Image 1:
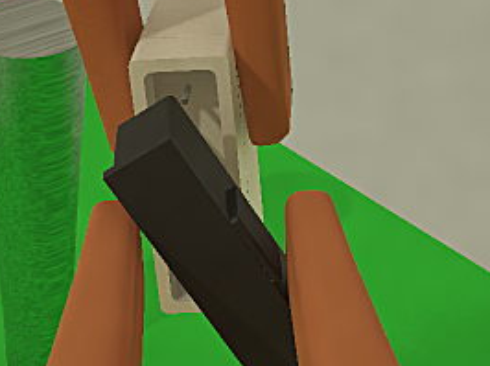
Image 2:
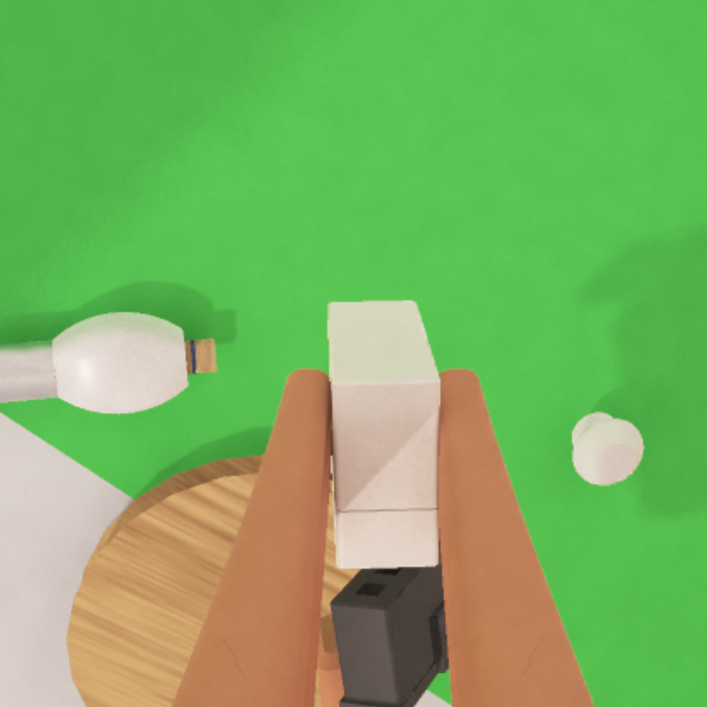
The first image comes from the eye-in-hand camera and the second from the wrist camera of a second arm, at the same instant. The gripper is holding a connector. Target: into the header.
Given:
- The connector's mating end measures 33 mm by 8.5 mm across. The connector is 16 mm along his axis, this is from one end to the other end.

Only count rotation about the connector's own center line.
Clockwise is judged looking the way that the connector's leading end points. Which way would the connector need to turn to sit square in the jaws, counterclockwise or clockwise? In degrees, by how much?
clockwise, 30°
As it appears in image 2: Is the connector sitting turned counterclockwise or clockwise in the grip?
clockwise
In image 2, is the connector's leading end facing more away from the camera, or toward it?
toward
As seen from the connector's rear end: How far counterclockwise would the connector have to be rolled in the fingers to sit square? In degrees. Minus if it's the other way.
-30
